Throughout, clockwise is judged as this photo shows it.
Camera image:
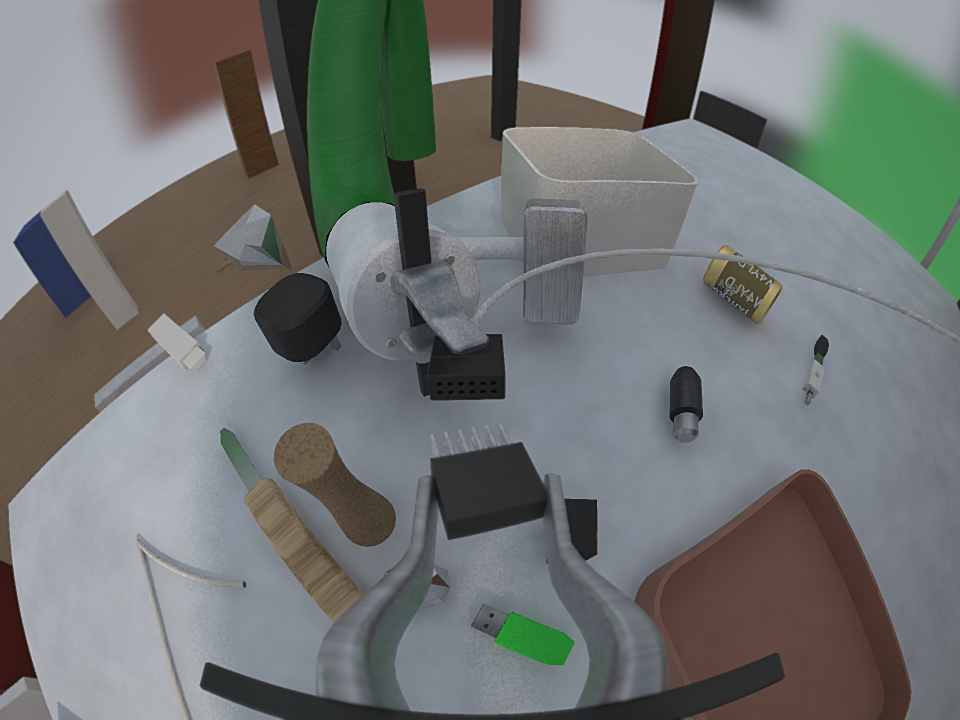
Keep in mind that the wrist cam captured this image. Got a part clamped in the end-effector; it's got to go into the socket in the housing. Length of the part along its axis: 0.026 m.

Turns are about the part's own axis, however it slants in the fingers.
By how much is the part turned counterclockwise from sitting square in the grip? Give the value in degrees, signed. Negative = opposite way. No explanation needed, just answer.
-5
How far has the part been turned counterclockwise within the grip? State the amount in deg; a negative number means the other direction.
-5
